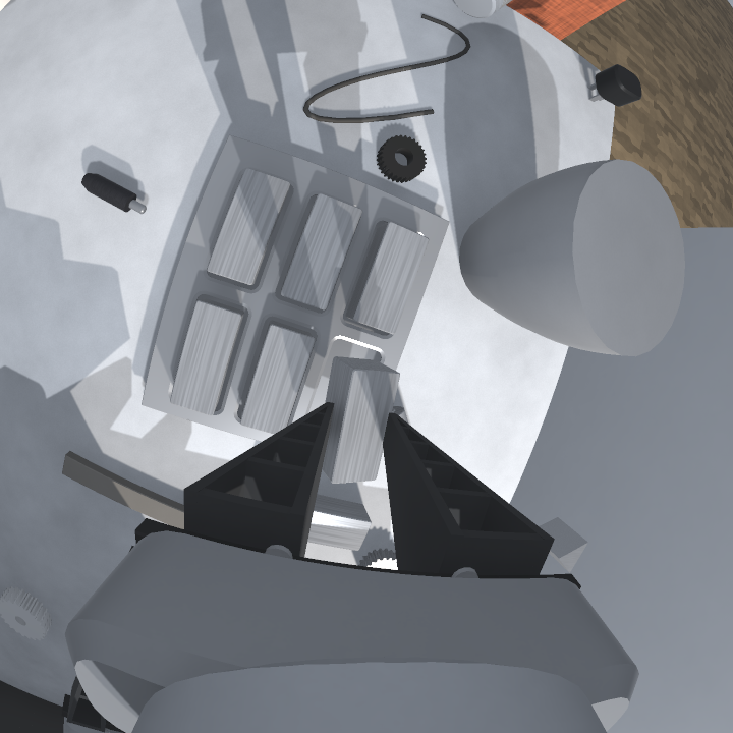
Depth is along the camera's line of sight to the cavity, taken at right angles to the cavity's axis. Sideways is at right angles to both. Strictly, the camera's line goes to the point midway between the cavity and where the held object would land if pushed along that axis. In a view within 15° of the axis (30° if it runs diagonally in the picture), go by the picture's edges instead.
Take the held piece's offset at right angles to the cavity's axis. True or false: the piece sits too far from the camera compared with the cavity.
False

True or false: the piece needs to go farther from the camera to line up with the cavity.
True

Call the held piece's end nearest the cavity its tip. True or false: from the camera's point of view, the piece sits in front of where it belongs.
True

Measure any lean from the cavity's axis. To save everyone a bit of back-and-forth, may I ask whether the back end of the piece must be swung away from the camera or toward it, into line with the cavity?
Toward

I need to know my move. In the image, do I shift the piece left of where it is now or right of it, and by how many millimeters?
Right of it, 3 mm

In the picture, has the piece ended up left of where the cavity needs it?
Yes

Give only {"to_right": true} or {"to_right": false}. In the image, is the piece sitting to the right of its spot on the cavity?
{"to_right": false}

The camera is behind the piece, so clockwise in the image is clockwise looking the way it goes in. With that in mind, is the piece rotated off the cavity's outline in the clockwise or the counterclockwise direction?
It's rotated off in the counterclockwise direction.

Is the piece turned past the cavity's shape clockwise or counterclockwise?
counterclockwise

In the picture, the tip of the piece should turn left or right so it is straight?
right
